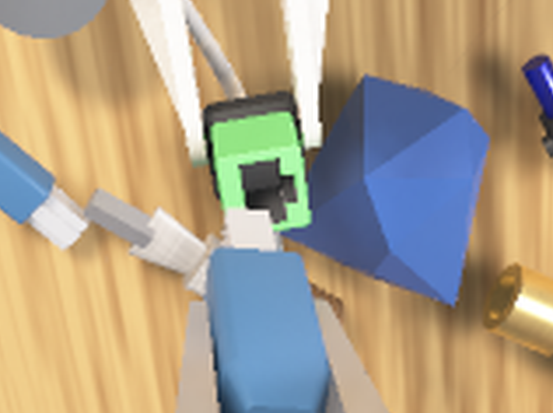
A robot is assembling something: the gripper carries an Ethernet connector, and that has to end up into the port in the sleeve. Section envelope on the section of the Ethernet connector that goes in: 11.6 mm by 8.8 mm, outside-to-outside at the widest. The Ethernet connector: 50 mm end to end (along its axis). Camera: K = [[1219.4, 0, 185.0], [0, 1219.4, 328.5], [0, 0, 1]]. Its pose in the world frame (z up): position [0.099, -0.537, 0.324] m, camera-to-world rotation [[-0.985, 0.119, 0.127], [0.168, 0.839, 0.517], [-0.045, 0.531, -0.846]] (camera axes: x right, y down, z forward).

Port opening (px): (263, 193)
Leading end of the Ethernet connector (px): (242, 241)
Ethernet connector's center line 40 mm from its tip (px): (268, 390)
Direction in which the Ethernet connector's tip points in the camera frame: [-0.05, -0.54, 0.84]
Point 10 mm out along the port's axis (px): (268, 219)
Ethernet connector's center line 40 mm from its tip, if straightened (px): (262, 381)
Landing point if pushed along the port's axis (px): (235, 196)
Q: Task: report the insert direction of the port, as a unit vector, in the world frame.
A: [0.07, 0.01, -1.00]
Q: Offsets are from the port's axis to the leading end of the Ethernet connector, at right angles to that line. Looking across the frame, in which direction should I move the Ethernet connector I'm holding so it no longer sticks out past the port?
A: To the right.
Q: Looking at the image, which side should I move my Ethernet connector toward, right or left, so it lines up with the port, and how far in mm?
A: Right, 5 mm
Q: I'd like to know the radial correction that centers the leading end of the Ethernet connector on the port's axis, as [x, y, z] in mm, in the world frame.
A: [-4.7, 0.3, -0.3]
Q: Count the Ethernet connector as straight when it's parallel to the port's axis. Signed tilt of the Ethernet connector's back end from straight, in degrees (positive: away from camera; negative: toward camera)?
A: +2°
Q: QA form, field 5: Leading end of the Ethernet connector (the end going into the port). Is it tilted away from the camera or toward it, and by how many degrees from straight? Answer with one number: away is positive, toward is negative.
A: -2°
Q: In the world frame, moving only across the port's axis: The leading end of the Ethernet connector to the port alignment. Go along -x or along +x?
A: -x
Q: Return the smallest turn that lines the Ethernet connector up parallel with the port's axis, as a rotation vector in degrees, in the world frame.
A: [2, 1, 0]
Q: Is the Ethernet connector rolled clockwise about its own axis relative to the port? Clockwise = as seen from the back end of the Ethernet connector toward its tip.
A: Yes
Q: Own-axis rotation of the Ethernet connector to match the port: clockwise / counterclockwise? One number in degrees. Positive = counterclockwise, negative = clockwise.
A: 16
